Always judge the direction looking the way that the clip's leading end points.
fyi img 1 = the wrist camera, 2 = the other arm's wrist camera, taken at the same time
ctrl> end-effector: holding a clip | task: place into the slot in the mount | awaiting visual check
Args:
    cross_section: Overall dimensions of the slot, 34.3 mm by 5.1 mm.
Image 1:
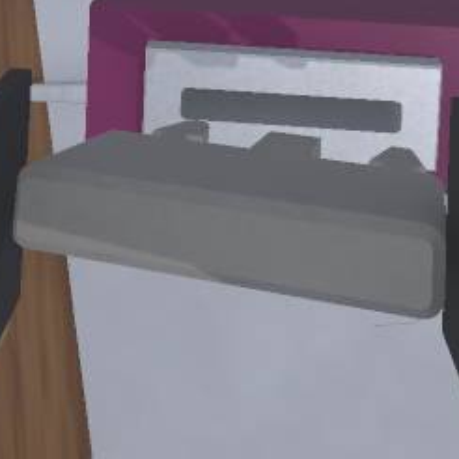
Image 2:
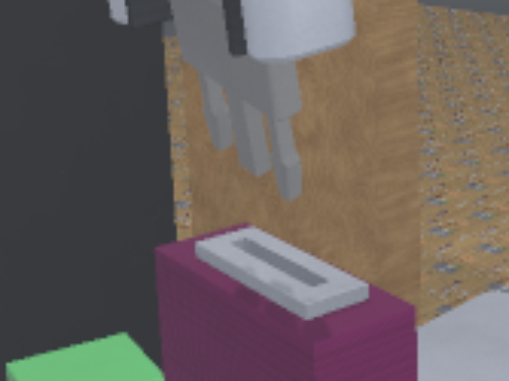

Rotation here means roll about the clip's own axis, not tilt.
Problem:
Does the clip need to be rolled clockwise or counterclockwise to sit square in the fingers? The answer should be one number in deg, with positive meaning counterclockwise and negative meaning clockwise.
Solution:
2
